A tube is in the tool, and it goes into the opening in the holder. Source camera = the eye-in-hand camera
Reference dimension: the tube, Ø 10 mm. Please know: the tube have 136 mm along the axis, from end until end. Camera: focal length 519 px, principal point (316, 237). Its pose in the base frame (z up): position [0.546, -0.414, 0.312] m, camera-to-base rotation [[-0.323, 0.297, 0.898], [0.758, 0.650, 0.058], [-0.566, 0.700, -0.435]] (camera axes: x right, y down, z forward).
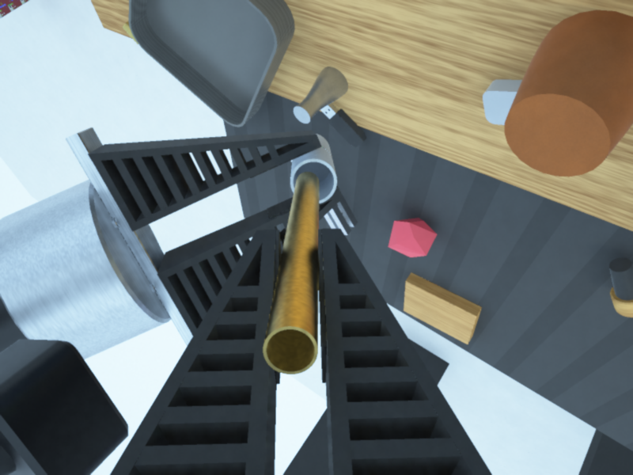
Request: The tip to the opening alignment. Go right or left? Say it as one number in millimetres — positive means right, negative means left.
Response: 2.6
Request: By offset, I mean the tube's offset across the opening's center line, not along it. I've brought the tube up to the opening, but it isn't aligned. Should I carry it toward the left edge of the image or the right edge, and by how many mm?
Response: The right edge, 2.6 mm
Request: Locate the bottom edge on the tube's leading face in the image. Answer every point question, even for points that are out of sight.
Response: (307, 194)
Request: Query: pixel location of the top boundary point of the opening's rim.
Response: (313, 161)
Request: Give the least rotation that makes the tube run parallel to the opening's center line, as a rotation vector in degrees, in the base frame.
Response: [-2, 1, -2]
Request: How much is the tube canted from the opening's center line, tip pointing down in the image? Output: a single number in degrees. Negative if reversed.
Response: 2.2
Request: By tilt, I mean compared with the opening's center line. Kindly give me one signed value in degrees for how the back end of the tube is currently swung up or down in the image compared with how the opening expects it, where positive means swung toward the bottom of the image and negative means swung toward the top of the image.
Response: -2.2°
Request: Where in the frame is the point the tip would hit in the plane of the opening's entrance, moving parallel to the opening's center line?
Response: (307, 181)
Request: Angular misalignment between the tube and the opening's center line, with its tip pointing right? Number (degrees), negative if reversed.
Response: 1.6
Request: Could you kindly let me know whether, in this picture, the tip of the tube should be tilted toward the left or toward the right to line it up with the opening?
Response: The tip should be tilted toward the left.
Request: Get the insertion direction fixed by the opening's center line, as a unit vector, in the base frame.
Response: [0.74, -0.19, -0.64]
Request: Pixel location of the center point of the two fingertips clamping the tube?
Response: (299, 250)
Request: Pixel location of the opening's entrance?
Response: (313, 181)
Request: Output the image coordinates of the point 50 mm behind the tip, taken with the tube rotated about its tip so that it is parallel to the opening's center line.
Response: (308, 221)
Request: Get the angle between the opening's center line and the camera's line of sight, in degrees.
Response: 14.9°
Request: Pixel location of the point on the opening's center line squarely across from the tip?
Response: (313, 183)
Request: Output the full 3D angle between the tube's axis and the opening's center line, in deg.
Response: 2.8°
